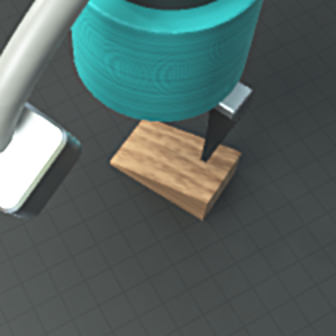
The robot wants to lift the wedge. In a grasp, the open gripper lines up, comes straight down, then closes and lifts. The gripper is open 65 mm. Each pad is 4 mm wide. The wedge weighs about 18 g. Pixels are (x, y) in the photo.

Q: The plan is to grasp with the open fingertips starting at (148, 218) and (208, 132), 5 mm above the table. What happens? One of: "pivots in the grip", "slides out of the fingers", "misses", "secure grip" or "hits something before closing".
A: secure grip
